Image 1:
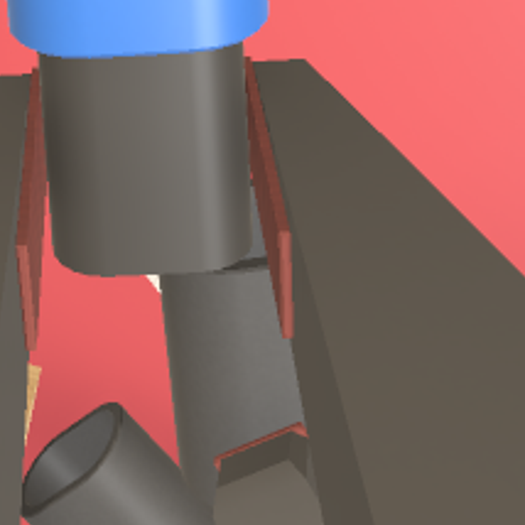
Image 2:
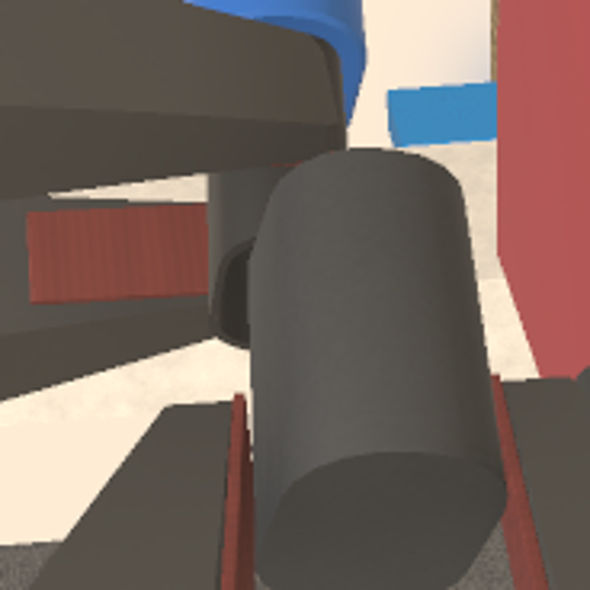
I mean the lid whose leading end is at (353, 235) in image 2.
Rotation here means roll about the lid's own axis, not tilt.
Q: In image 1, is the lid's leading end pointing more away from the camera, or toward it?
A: Toward

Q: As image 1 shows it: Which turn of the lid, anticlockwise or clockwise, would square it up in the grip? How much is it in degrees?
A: Clockwise, 16°

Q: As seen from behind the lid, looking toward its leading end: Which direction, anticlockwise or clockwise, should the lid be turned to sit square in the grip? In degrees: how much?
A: Anticlockwise, 16°

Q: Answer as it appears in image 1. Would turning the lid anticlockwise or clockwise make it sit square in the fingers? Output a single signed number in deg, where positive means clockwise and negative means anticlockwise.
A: 16
